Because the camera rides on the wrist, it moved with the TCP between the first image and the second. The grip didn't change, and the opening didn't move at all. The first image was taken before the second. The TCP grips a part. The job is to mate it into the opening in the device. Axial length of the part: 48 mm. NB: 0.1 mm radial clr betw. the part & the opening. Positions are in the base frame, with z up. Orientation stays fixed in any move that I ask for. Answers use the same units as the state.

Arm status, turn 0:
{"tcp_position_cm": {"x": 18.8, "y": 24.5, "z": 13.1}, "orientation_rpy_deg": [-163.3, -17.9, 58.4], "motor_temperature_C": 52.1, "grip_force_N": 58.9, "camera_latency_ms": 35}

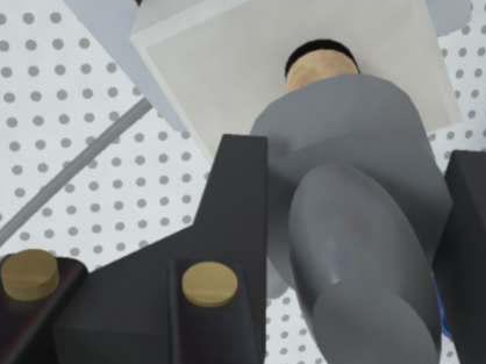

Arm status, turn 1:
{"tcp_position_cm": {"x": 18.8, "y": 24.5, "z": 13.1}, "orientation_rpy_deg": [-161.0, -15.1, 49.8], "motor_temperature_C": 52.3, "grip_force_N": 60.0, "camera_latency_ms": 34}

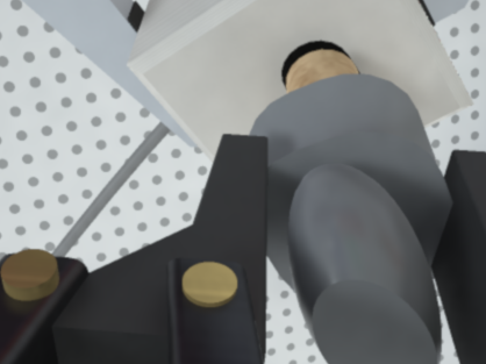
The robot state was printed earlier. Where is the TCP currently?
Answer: {"x": 18.8, "y": 24.5, "z": 13.1}
